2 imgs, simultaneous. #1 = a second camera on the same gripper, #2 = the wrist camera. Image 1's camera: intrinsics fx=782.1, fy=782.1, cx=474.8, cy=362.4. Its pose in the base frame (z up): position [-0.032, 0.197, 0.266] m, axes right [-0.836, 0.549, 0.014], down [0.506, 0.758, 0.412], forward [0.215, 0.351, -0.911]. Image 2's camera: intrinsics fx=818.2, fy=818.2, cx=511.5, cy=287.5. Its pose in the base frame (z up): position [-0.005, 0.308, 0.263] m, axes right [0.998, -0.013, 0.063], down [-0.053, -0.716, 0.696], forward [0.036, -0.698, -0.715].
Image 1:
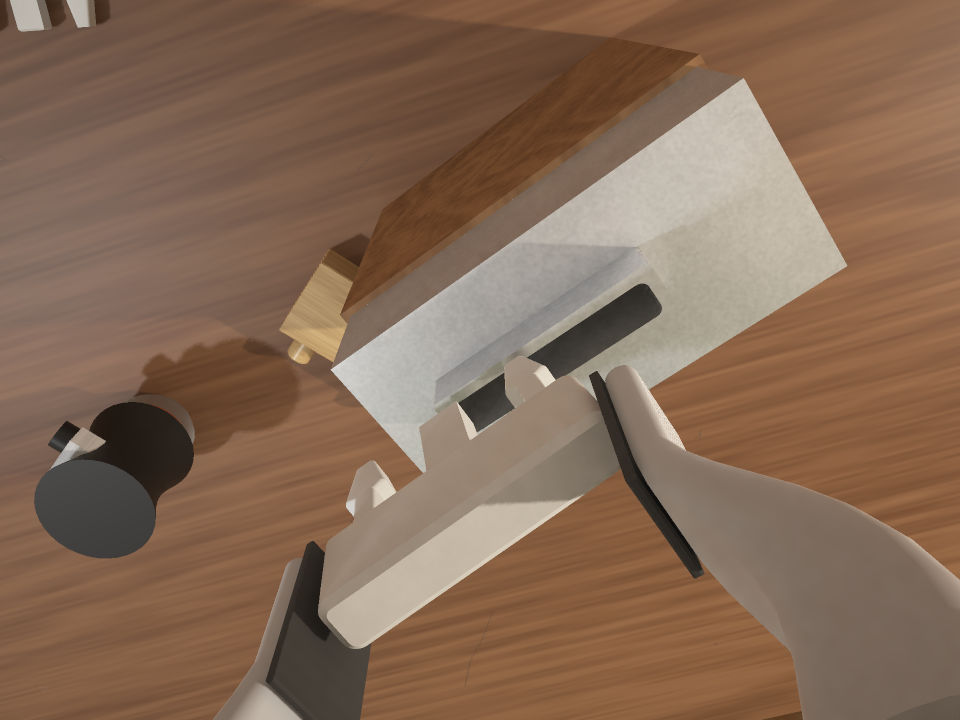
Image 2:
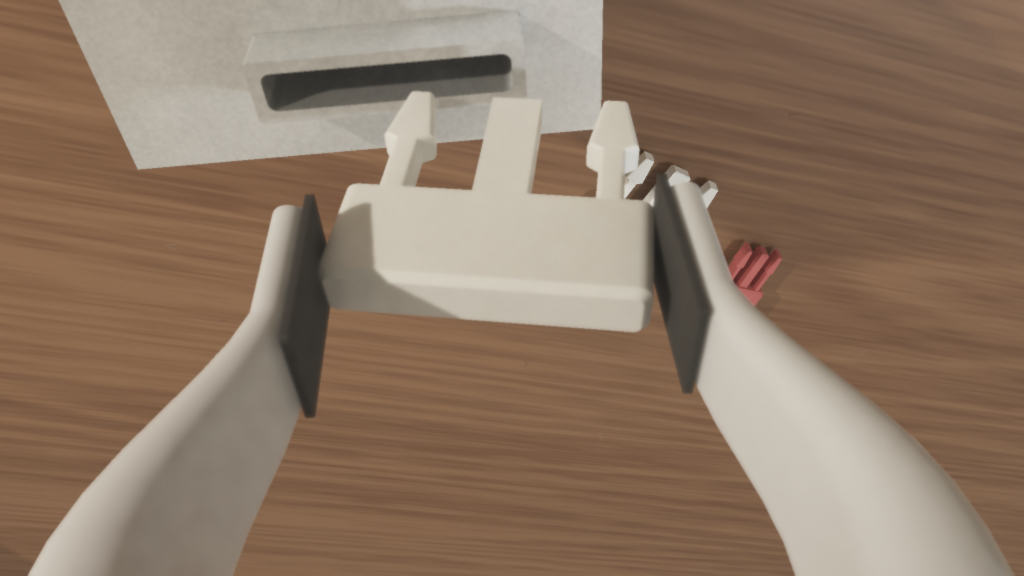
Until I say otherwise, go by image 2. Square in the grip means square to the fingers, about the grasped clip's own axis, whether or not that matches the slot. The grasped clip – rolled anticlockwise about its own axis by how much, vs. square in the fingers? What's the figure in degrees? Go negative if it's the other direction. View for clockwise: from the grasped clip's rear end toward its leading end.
0
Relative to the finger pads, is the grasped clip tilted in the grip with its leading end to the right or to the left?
right
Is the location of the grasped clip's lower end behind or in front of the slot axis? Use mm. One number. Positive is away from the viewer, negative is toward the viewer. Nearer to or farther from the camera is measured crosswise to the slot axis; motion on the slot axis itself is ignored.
1.5
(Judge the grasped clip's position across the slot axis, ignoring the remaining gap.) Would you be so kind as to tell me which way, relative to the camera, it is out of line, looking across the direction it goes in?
Away from the camera
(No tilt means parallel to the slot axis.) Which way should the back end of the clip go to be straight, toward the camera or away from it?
Toward the camera, by 5°.
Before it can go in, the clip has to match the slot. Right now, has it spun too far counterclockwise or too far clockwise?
clockwise
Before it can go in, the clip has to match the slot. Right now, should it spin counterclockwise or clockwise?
counterclockwise
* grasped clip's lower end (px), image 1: x=446, y=424
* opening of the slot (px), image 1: x=554, y=361
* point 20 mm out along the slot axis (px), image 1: x=570, y=423
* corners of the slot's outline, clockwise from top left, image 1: x=448, y=409, x=644, y=279, x=665, y=311, x=471, y=436
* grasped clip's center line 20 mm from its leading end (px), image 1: x=459, y=475
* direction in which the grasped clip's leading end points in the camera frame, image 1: [-0.12, -0.25, 0.96]
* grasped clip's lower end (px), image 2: x=518, y=109
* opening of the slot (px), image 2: x=388, y=83
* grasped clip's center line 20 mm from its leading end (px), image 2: x=500, y=204
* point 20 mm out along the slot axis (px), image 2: x=381, y=163
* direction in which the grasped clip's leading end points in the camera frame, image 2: [0.12, -0.75, 0.65]
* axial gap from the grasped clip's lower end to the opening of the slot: 4.9 mm
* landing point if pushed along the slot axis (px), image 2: x=515, y=91
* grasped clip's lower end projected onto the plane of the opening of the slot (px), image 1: x=446, y=409
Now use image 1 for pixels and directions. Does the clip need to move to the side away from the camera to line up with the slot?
No
